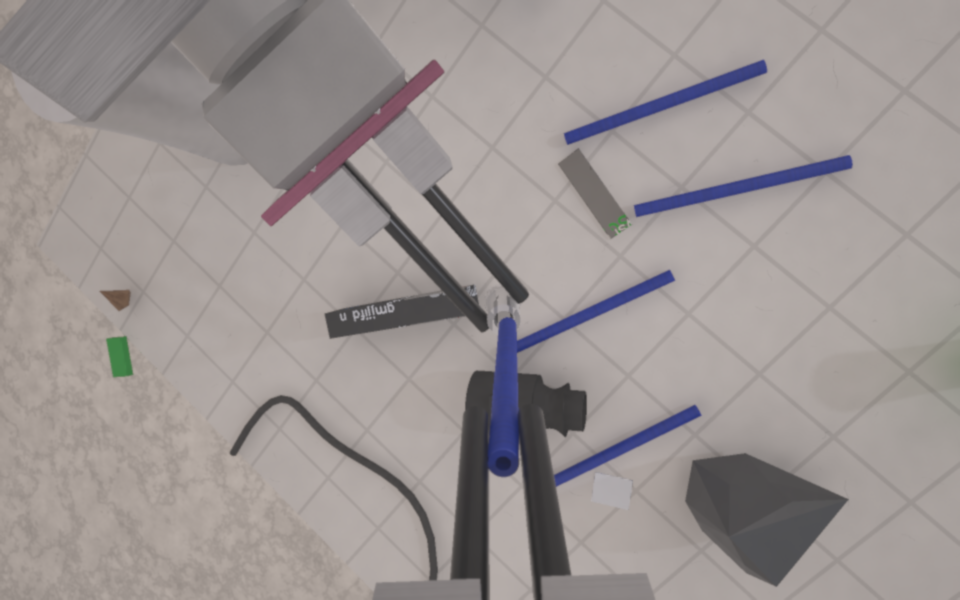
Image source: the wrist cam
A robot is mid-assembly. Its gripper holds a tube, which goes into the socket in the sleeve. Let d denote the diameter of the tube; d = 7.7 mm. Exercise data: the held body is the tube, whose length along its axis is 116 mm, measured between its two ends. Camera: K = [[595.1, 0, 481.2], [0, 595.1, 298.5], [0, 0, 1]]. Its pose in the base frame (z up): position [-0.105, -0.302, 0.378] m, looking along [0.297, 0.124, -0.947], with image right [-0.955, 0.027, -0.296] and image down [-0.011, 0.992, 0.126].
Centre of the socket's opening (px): (503, 320)
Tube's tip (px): (507, 325)
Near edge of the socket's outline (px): (503, 310)
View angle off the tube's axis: 17 degrees
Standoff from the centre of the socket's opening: 7.3 mm
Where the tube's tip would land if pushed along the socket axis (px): (507, 320)
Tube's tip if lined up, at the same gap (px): (504, 325)
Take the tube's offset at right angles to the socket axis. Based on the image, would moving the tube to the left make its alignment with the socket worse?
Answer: No
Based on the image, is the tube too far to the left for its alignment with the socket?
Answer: No
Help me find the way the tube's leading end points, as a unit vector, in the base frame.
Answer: [0.24, -0.12, -0.96]
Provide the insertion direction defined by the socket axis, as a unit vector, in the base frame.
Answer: [0.28, -0.17, -0.95]
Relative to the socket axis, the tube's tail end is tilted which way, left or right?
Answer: Left
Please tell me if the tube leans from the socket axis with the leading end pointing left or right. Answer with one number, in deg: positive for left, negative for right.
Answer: -2
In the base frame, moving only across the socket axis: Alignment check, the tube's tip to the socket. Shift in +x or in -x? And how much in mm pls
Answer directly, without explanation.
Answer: +x, 1.3 mm
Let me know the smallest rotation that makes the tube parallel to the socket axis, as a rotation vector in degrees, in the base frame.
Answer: [-3, -2, 0]
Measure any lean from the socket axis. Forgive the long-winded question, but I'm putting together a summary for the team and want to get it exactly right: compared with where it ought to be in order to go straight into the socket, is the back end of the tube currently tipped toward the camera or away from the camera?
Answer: Toward
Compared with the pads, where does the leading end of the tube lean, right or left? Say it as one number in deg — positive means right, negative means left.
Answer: 2
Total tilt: 3 degrees
